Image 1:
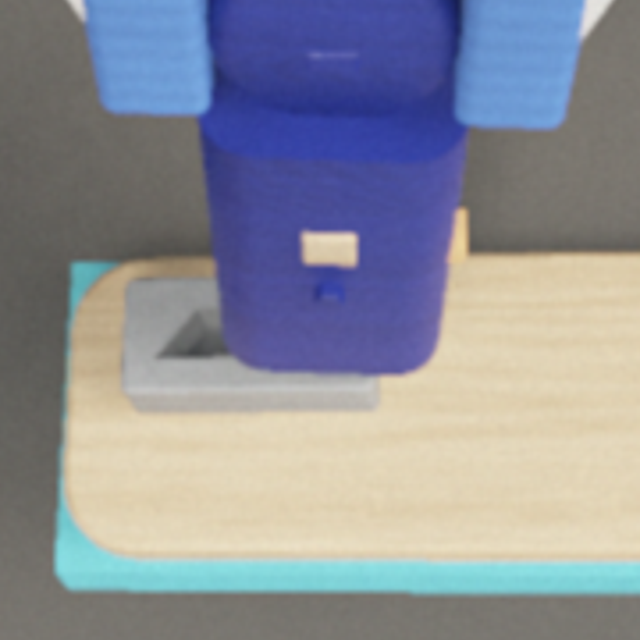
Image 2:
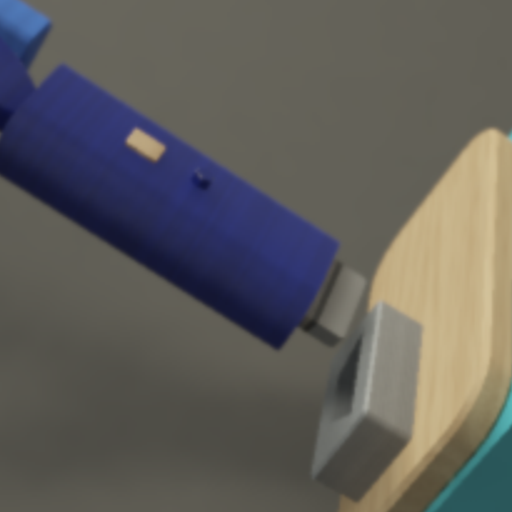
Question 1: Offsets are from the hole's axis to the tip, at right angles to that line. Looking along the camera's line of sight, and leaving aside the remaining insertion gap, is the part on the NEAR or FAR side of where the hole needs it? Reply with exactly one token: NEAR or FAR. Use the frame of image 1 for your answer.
NEAR
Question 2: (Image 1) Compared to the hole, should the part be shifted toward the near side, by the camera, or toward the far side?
Toward the far side, 6.3 mm.
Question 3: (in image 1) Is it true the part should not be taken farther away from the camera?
No
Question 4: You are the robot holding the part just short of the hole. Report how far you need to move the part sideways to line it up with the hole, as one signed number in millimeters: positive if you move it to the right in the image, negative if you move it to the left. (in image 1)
-7.7 mm
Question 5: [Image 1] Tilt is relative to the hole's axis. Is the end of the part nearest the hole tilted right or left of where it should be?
left
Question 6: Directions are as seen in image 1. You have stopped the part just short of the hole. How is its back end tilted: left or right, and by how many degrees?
Right, 7.1°
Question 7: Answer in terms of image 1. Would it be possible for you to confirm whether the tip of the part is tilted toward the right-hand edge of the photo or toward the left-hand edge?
It is tilted toward the left-hand edge.
